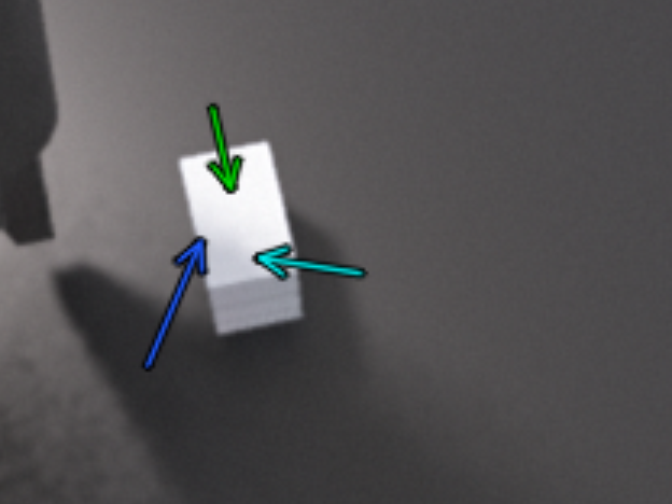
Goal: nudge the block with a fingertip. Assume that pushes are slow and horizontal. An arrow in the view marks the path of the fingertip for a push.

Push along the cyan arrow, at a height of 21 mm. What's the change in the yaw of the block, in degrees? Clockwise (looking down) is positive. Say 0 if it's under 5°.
21
